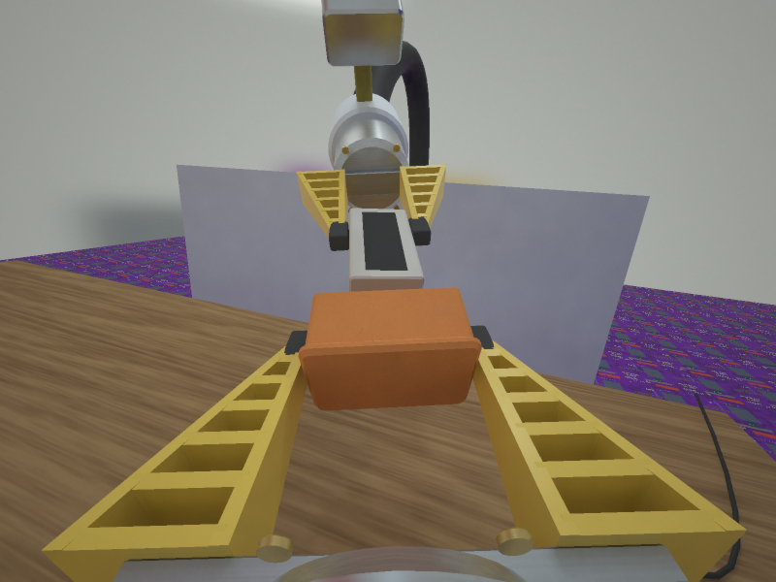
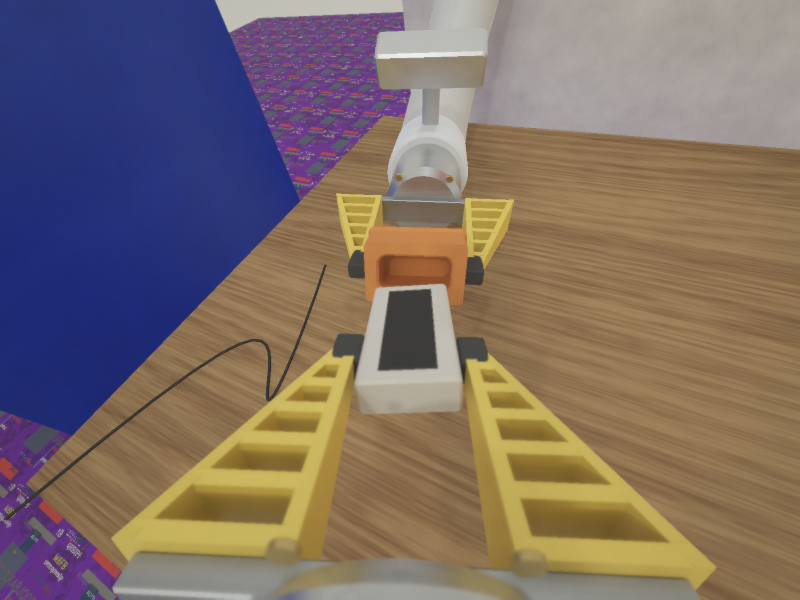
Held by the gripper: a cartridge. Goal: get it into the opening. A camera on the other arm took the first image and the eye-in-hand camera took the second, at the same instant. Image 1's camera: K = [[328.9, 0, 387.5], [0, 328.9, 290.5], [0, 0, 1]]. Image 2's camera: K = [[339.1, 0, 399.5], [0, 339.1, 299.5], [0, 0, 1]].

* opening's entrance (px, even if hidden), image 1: x=387, y=321
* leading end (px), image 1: x=386, y=289
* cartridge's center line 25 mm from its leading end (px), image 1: x=382, y=257
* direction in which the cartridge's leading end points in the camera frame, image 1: [0.09, 0.66, -0.75]
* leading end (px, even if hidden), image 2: x=411, y=298
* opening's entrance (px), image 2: x=414, y=274
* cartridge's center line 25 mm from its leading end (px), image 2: x=410, y=327
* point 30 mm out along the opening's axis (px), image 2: x=411, y=300
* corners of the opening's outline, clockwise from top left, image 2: x=378, y=256, x=452, y=258, x=449, y=292, x=378, y=289
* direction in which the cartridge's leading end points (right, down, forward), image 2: [0.04, -0.48, 0.87]
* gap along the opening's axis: 21.6 mm
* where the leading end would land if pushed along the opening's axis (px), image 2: x=413, y=280
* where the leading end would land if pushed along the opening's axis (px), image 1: x=389, y=326
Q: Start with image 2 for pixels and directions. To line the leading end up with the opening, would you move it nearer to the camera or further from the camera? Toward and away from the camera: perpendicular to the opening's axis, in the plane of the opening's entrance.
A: nearer
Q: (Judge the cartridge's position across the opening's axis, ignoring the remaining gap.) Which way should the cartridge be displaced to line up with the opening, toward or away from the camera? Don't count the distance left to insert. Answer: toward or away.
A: toward
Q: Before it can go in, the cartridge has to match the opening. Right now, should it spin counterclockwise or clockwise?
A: clockwise
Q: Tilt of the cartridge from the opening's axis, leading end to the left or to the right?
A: left
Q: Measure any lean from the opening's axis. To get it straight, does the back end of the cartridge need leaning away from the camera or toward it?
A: Toward the camera
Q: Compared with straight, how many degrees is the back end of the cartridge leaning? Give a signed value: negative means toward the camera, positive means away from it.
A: +2°
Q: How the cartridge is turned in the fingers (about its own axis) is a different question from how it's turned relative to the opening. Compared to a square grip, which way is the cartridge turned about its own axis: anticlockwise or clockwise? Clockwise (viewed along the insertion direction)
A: anticlockwise
